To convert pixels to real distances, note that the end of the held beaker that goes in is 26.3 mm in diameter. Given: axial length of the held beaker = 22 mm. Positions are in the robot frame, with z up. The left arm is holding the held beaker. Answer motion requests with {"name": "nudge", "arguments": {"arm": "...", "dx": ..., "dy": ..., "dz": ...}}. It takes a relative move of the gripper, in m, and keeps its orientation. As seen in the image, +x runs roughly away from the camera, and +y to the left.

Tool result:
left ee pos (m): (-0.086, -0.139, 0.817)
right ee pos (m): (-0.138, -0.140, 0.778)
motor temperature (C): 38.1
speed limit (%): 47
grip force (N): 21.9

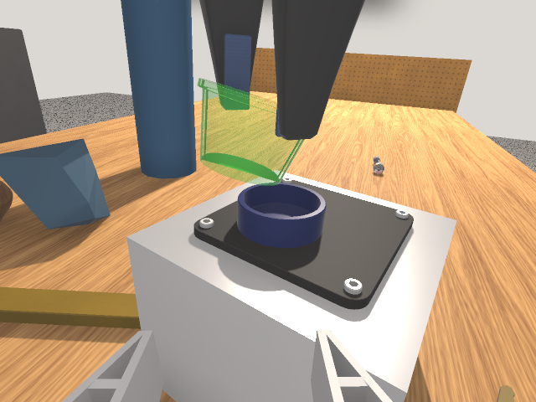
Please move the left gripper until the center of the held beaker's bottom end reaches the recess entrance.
{"name": "nudge", "arguments": {"arm": "left", "dx": 0.019, "dy": -0.014, "dz": -0.018}}

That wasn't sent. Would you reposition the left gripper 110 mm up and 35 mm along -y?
{"name": "nudge", "arguments": {"arm": "left", "dx": 0.000, "dy": -0.035, "dz": 0.110}}
